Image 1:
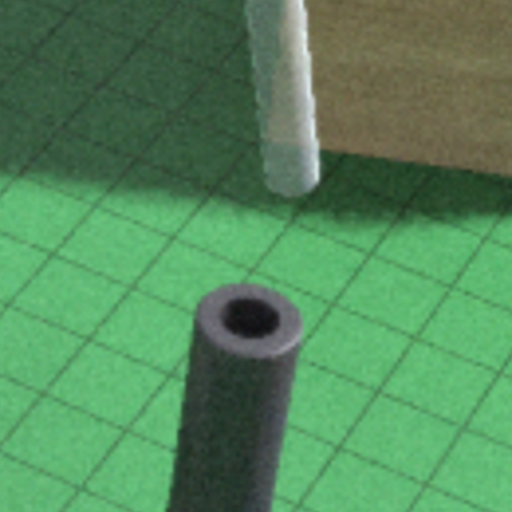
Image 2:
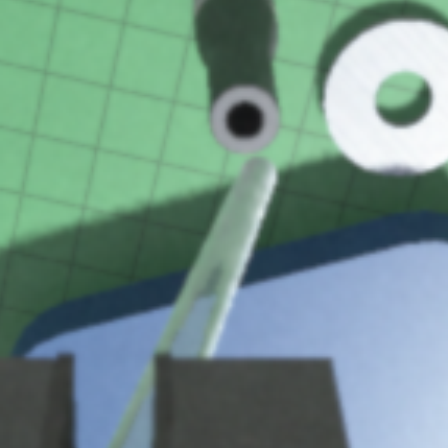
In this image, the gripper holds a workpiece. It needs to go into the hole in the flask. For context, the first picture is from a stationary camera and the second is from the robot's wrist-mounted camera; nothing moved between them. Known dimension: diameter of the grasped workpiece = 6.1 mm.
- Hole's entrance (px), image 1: (249,317)
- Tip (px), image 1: (292,177)
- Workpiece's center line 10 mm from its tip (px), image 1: (285,112)
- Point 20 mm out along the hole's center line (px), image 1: (269,187)
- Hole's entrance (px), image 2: (245,120)
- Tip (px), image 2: (258,174)
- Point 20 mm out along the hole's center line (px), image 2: (248,160)
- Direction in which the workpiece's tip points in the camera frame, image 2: [0.12, -0.37, 0.92]
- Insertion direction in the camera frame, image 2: [0.00, -0.53, 0.85]
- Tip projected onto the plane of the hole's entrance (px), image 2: (253,132)
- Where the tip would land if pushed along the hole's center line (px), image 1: (269,313)

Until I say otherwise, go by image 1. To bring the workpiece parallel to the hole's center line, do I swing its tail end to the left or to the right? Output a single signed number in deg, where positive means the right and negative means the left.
10.9

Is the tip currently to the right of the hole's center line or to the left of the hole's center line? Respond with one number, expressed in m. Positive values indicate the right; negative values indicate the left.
0.0023

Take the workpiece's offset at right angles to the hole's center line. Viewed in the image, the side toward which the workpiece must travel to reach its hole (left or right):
Left

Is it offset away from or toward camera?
Away

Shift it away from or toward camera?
Toward

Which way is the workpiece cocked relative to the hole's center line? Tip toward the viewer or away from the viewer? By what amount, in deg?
5.7° away

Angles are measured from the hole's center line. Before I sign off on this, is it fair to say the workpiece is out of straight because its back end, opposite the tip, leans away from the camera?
No

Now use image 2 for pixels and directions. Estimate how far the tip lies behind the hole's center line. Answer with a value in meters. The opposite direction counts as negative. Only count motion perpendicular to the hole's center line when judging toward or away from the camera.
0.0023

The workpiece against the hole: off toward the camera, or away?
away

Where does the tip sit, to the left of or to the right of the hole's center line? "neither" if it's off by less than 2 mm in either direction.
neither
